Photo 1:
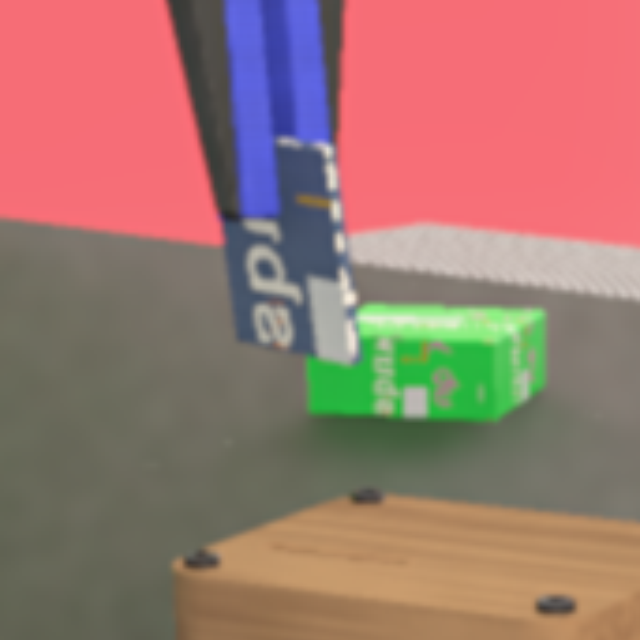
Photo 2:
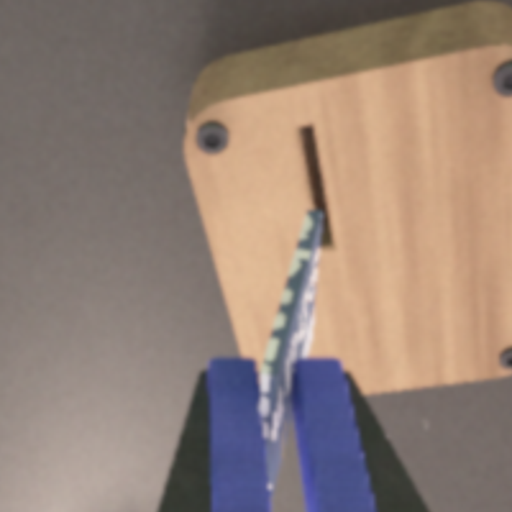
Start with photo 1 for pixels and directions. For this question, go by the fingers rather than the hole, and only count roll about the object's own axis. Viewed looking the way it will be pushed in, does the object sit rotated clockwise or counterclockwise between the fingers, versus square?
counterclockwise
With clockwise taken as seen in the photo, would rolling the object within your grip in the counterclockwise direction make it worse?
Yes
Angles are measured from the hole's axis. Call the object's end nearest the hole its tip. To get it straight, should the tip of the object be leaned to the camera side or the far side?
Lean it 9° to the camera side.
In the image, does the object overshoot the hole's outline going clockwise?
Yes.
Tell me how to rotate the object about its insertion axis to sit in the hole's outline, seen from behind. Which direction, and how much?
Counterclockwise, 13 degrees
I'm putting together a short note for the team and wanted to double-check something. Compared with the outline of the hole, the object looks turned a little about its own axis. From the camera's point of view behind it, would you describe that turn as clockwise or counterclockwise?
Clockwise
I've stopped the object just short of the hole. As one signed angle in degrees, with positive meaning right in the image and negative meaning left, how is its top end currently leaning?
-6°
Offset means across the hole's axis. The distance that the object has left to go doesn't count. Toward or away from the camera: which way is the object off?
Away from the camera
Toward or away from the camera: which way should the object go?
Toward the camera
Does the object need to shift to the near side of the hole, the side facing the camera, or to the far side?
near
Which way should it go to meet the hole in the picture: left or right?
Right
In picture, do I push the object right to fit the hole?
Yes
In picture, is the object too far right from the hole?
No
